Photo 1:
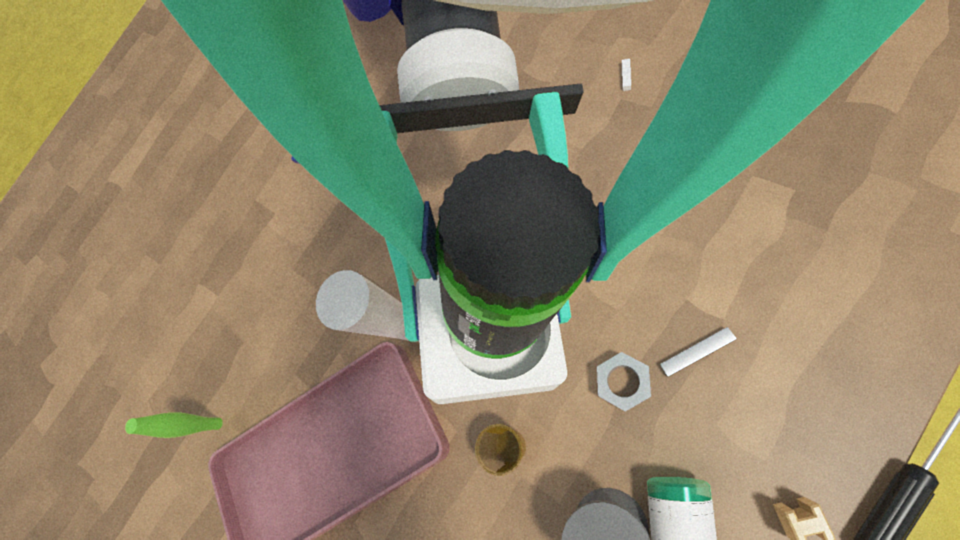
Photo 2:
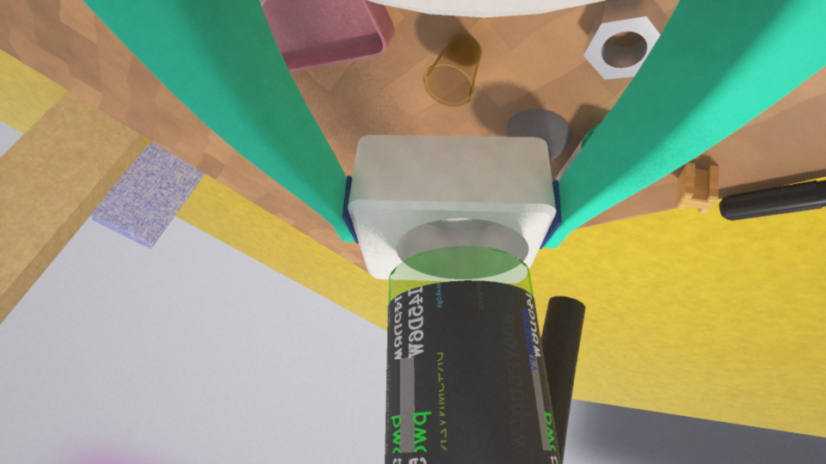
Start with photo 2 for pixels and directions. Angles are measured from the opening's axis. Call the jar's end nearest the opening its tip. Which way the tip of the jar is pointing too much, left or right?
It points too much to the left.
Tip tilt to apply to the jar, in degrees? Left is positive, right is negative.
-4°
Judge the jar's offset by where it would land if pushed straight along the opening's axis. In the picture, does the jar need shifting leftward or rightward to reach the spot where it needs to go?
It needs shifting rightward.
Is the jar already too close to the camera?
Yes
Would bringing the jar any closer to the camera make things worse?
Yes
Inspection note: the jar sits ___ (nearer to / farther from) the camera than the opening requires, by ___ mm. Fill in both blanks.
Nearer to, 7.3 mm
